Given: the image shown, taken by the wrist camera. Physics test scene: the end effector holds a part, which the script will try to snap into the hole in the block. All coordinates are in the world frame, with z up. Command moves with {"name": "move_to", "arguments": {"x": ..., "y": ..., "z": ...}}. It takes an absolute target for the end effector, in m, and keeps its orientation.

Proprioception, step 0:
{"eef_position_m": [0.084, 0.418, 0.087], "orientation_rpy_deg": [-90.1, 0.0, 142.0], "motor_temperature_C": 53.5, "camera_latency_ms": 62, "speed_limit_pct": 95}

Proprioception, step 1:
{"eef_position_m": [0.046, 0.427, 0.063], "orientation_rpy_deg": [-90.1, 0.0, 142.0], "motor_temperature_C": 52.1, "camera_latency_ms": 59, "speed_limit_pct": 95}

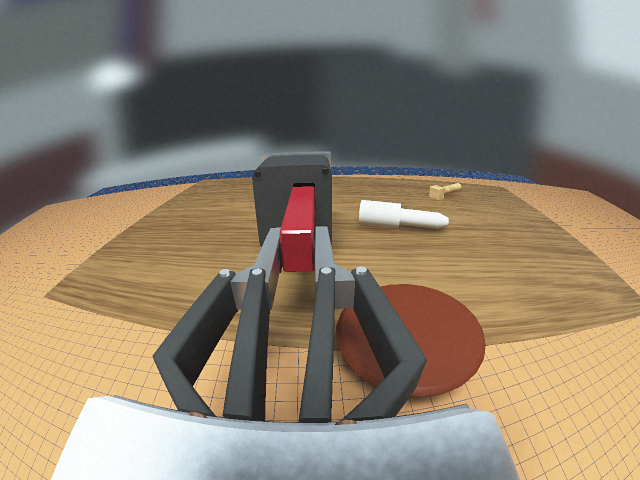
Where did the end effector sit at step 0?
[0.084, 0.418, 0.087]

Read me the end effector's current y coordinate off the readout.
0.427
